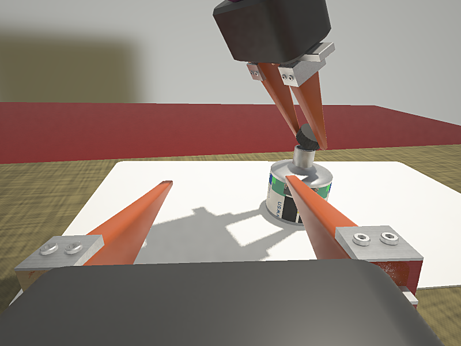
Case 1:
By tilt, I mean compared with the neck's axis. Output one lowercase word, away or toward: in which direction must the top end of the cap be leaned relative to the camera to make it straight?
away
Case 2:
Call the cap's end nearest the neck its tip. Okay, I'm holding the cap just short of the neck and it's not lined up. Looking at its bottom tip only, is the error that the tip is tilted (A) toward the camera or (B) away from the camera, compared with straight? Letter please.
B
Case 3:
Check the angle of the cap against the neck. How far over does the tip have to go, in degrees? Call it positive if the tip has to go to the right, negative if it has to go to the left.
+19°
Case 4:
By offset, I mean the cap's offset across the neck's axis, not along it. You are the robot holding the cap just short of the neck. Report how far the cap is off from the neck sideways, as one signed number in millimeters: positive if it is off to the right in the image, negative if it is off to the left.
+1.7 mm
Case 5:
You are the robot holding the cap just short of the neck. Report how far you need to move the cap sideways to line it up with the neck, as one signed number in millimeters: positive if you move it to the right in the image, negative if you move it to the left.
-1.7 mm
